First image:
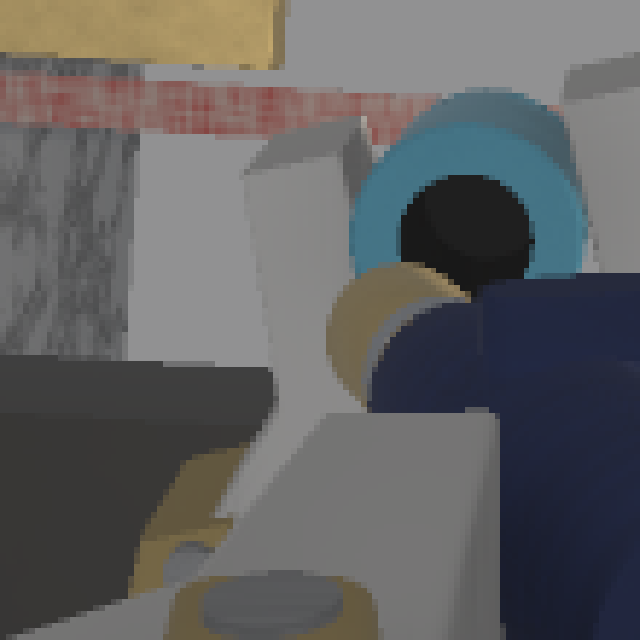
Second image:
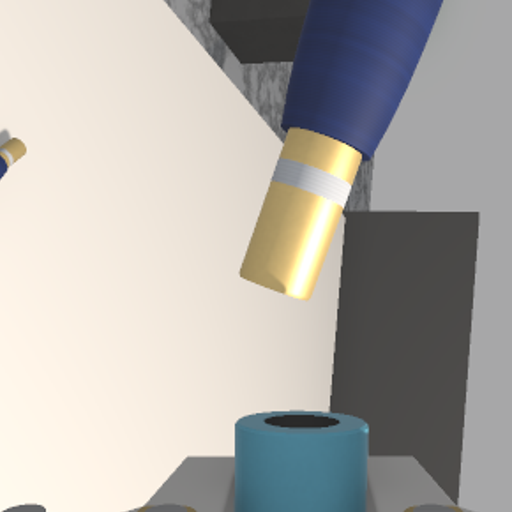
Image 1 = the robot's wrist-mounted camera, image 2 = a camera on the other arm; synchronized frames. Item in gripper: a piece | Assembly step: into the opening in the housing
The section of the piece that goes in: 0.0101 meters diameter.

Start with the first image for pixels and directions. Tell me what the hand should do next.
Tilt the piece's rear end 19.4° left, pivoting on its tip. Move the piece 3 mm right and 3 mm up in the image. Then guide it straight in.
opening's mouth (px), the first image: [466, 240]
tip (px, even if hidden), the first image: [395, 332]
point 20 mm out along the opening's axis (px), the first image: [440, 294]
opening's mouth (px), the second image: [301, 421]
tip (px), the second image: [274, 288]
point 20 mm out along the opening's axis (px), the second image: [304, 275]
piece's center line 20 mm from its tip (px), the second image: [326, 142]
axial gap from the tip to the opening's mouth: 18 mm
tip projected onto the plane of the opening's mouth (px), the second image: [272, 423]
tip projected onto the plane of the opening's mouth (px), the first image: [423, 280]
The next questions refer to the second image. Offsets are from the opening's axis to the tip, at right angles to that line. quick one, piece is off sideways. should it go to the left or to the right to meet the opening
to the right
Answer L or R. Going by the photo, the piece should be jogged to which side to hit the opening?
R
